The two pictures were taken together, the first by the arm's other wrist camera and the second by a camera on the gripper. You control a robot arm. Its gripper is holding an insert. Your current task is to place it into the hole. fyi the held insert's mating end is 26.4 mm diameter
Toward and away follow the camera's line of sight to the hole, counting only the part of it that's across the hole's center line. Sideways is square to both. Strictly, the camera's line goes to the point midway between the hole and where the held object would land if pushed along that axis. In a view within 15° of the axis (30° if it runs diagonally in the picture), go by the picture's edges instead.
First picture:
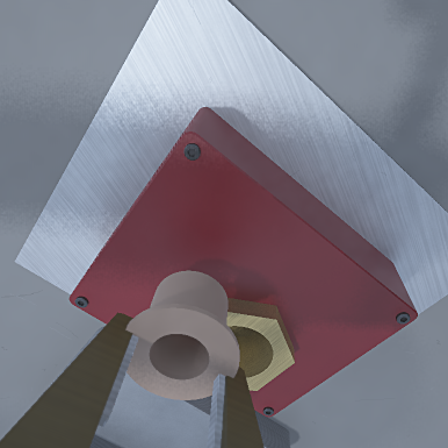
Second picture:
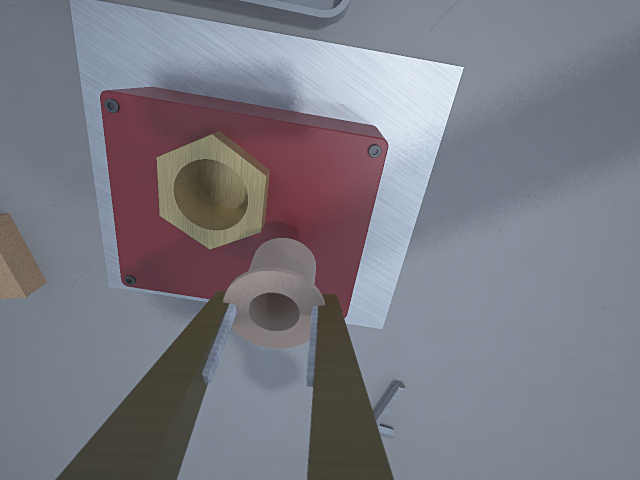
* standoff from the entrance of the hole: 0.0133 m
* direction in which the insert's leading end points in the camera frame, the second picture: [0.04, -0.51, 0.86]
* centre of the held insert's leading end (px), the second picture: [284, 265]
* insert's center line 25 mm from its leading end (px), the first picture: [181, 349]
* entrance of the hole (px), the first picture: [236, 353]
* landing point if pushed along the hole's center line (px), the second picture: [288, 250]
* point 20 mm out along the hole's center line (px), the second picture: [193, 214]
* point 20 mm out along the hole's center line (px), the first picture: [233, 390]
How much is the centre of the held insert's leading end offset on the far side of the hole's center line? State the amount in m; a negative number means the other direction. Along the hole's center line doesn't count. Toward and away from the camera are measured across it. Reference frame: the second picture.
0.0051
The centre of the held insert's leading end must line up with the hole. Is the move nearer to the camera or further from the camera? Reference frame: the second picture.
nearer
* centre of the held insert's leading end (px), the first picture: [191, 302]
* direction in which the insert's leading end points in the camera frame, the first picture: [0.04, -0.51, 0.86]
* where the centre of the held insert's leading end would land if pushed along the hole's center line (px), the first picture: [196, 281]
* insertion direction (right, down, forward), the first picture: [0.07, -0.57, 0.82]
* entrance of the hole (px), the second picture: [211, 196]
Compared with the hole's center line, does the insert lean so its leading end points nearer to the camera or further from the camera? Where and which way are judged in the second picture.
nearer
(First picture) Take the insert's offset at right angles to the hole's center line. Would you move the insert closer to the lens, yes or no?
No
